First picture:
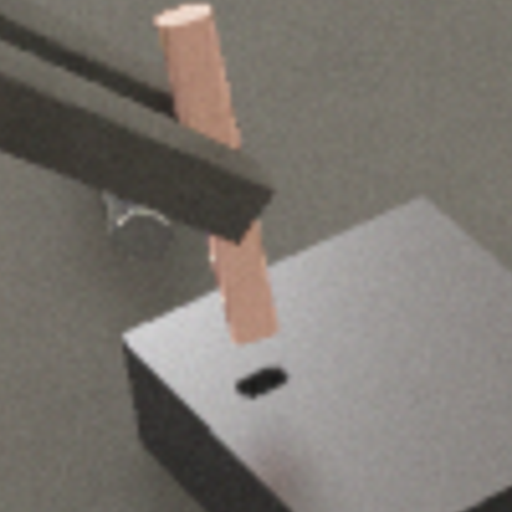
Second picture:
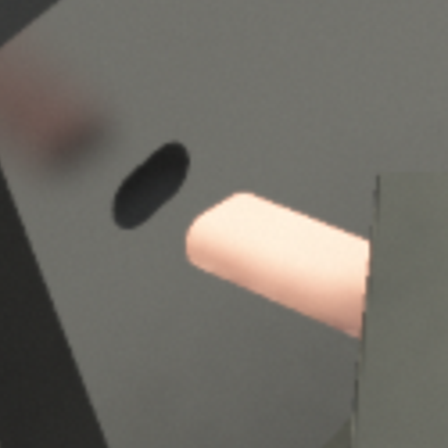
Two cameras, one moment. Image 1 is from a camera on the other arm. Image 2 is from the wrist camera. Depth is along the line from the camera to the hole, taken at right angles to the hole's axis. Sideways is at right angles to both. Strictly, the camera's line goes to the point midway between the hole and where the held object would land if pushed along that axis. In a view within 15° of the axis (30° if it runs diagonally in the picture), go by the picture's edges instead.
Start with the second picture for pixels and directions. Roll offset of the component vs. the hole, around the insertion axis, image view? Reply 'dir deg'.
cw 13
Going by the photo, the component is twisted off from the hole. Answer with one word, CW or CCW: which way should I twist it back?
CCW
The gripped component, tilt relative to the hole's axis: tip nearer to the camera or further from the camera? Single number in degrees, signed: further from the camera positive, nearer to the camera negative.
9
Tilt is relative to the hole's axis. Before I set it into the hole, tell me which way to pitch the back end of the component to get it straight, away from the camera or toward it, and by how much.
Away from the camera by 9°
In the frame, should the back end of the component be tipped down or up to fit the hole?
down
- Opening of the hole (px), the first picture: (262, 381)
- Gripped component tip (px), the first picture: (255, 333)
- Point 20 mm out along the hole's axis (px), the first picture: (248, 268)
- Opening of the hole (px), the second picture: (151, 185)
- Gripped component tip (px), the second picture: (223, 230)
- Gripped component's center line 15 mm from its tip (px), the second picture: (347, 282)
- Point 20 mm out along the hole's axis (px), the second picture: (323, 284)
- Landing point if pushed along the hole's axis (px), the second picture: (149, 187)
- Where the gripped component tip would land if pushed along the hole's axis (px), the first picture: (260, 382)
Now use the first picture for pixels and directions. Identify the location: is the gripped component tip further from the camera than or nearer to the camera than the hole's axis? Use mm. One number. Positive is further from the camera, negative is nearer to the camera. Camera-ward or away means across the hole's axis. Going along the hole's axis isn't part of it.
-0.1
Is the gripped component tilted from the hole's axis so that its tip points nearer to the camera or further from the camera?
Nearer
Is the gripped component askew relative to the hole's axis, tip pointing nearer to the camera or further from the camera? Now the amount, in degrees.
Nearer, 9°
